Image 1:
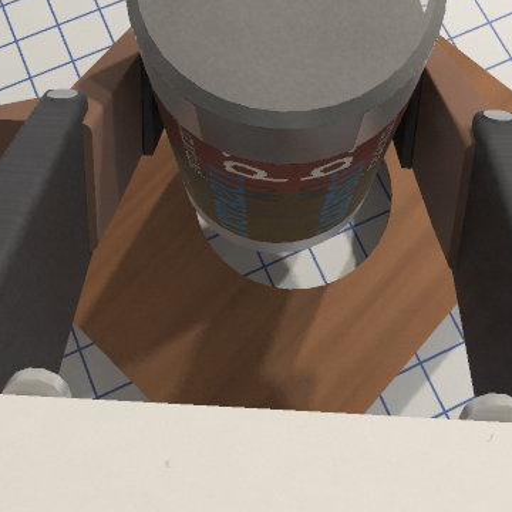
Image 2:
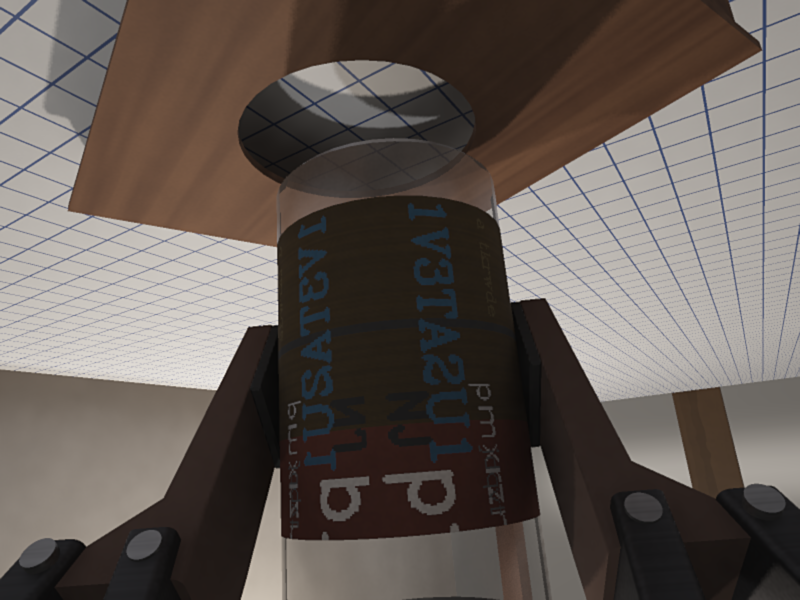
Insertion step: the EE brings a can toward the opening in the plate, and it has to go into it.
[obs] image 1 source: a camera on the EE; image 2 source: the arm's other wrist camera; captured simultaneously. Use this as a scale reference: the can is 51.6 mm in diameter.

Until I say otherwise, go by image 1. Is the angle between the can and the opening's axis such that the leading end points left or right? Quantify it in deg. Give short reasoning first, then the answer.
Leading end at (276, 161)
50 mm back along its center line: (280, 84)
If it were straight, that would be at (280, 84)
The difference has a component of 0.0 px right
At about 4.75 px/mm, that's 0.0 / 4.75 = 0.0 mm
Its tail end leans asin(0.0 / 50) = 0° that way
Final answer: 0°
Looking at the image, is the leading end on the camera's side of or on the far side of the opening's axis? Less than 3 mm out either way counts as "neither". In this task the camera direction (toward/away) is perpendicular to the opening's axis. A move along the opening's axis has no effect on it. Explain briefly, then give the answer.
Image 1: leading end at (276, 161), opening at (293, 190)
Image 2: leading end at (385, 194), opening at (359, 142)
Let g be the gap along the axis, d the offset away from image 1's camera, and s the offset to the right in image 1
s ≈ -5.3 mm
In image 1 it looks 7.2 mm out along the axis: 0.29 g + 0.96 d + 0.04 s = 7.2
In image 2 it looks 12.3 mm out along the axis: 0.84 g + 0.54 d + 0.04 s = 12.3
Solving: g = 12.3 mm, d = 4.0 mm
Final answer: Far side
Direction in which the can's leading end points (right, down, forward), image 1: [0.00, 0.33, 0.94]
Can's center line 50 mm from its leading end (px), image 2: (401, 402)
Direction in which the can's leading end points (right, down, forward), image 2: [-0.08, -0.95, 0.29]
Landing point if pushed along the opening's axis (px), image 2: (382, 150)
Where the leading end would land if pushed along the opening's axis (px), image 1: (276, 175)
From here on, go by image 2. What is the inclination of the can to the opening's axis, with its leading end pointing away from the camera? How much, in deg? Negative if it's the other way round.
0
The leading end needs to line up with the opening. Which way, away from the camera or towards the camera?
Towards
